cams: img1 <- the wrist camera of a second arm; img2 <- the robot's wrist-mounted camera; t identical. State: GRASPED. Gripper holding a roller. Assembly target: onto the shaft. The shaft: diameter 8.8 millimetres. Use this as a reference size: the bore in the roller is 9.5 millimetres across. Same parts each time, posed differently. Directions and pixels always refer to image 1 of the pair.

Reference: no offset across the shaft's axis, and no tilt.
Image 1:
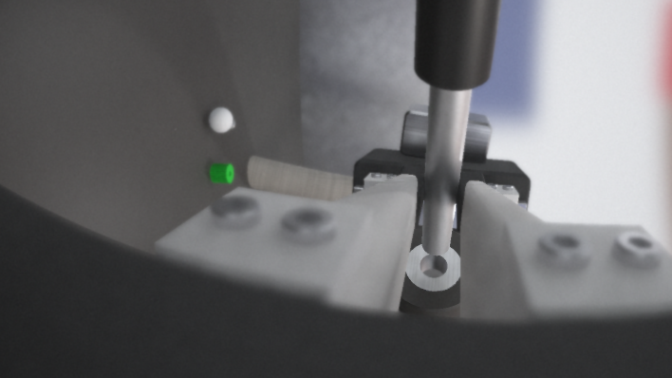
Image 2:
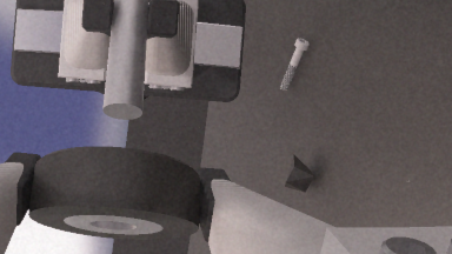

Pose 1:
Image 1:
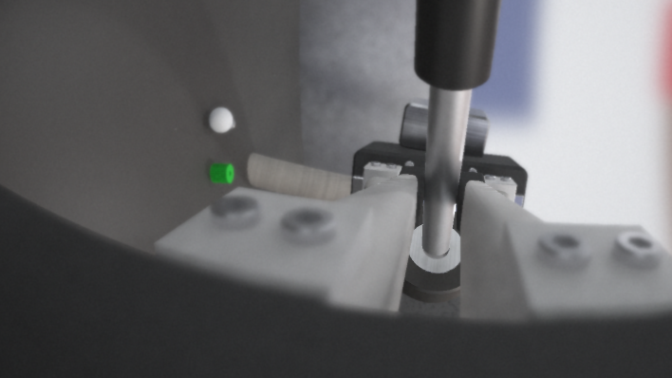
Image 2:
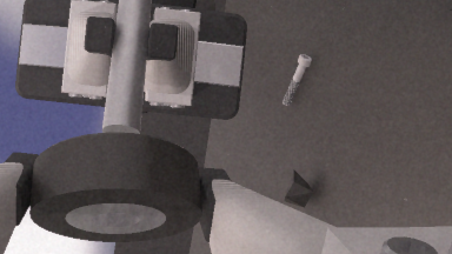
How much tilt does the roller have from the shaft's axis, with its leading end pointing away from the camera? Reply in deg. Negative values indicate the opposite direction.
-6

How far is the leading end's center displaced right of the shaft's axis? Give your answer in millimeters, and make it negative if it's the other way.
0.1

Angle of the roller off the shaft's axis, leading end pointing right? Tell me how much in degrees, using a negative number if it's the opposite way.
6
